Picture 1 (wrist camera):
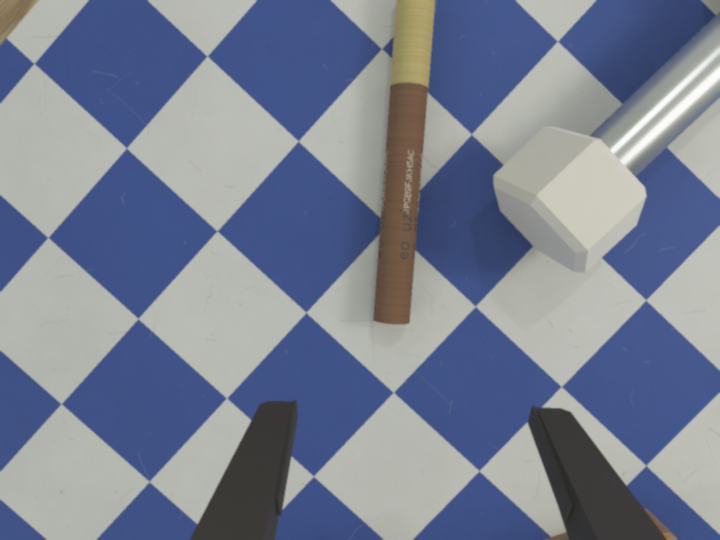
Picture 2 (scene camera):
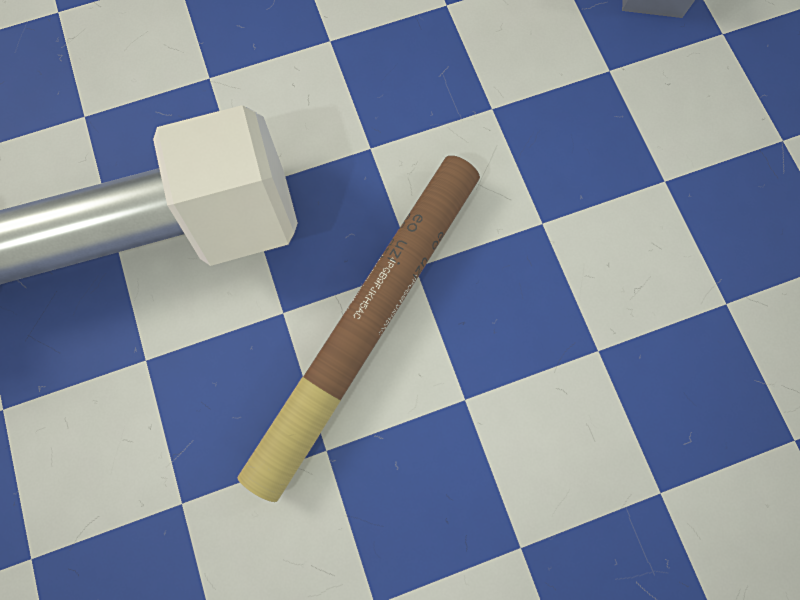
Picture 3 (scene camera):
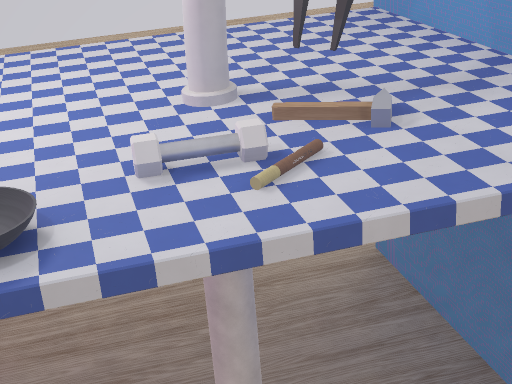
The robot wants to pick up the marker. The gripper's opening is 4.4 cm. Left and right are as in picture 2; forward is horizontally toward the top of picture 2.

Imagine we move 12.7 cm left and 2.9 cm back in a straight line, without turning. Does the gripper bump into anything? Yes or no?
No
